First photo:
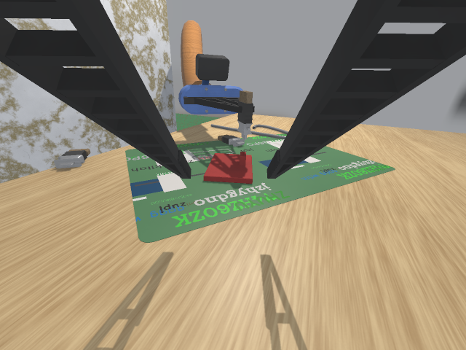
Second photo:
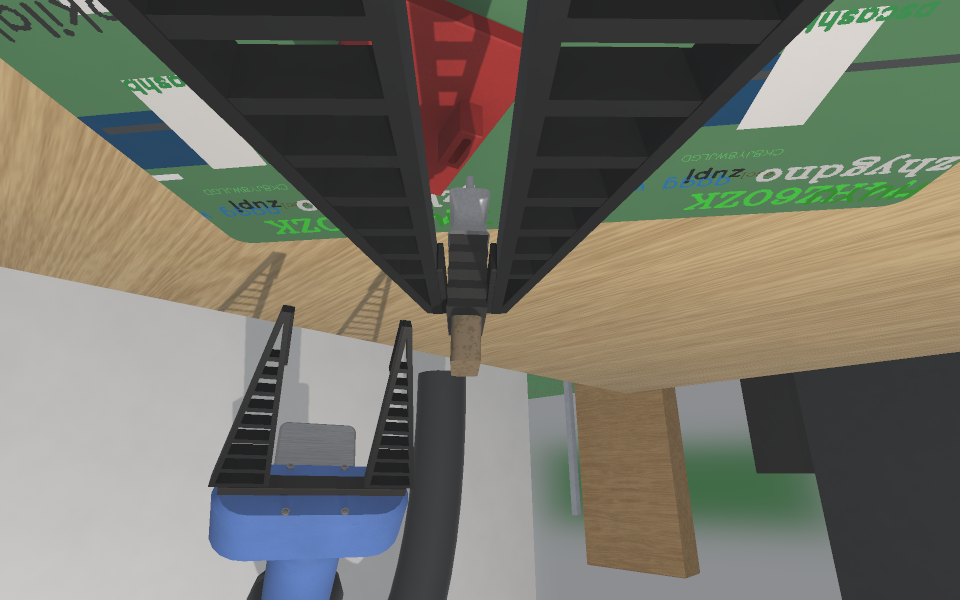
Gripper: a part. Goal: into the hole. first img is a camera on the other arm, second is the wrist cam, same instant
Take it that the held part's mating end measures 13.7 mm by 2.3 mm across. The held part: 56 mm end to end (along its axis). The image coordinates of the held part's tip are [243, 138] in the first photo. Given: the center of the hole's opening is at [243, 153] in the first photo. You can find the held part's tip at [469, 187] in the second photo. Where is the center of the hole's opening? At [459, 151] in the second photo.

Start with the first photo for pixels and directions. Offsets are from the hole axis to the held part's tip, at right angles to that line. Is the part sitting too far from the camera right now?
Yes

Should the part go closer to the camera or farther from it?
Closer

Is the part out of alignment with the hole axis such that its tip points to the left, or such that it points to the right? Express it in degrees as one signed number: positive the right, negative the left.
1

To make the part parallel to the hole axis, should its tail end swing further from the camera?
Yes

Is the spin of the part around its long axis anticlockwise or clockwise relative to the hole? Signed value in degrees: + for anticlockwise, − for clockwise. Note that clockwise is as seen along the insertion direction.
24
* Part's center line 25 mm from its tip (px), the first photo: [244, 118]
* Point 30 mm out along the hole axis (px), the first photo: [244, 130]
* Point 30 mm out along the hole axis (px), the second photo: [459, 233]
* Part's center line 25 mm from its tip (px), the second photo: [467, 263]
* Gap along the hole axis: 18.6 mm
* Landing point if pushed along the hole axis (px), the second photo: [469, 136]
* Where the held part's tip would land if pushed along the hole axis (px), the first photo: [243, 151]

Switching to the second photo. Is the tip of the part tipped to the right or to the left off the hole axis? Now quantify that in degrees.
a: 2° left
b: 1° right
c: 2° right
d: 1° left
c

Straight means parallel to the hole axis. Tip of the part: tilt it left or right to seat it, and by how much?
Left by 2°
